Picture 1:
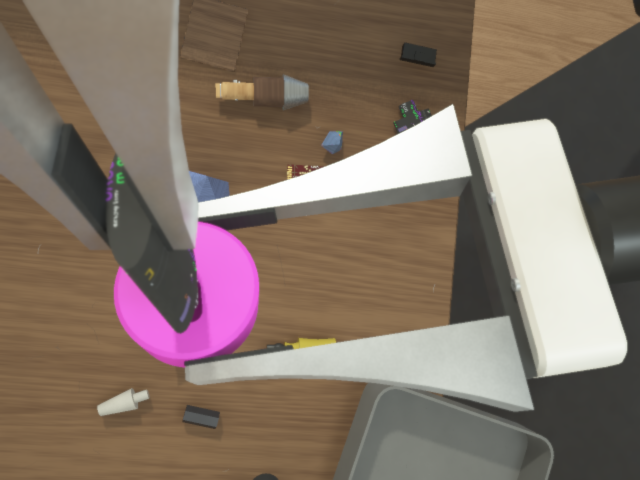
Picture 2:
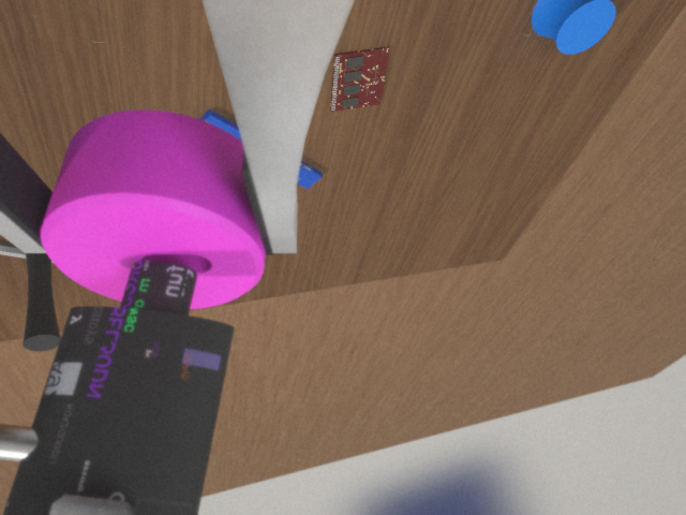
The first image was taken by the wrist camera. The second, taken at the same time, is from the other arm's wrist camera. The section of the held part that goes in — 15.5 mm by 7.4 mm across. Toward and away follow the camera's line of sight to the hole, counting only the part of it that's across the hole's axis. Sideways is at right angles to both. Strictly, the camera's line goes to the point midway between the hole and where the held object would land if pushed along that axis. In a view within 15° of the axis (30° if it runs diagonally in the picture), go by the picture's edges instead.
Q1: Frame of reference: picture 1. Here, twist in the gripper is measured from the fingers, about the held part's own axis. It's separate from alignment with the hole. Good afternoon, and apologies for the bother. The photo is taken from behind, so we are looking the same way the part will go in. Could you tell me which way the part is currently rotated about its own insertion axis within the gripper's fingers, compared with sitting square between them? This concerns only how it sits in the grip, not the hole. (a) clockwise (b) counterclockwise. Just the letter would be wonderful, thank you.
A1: b

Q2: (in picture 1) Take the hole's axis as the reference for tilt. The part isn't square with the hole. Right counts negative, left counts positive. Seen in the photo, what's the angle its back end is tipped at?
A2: 3.2°

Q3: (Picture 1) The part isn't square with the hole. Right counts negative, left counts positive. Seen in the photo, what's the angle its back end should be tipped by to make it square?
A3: -3.2°

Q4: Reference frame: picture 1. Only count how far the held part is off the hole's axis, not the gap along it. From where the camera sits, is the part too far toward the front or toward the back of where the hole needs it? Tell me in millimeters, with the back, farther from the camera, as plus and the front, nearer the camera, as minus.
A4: +2.5 mm

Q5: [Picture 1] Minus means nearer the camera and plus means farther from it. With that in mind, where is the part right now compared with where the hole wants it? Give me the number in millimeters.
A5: +2.5 mm

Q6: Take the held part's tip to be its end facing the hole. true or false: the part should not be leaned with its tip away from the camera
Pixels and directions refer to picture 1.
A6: false

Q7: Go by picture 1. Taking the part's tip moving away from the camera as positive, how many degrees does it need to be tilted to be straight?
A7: 7.4°
